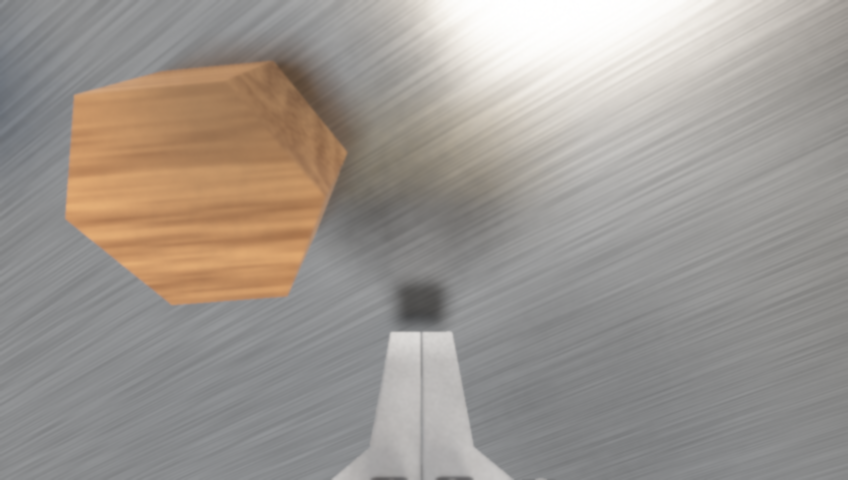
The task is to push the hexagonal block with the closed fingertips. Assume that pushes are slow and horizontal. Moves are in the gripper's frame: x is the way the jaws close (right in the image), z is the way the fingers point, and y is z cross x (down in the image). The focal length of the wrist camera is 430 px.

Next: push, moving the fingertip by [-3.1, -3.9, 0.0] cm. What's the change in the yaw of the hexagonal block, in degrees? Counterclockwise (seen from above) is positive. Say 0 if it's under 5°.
0
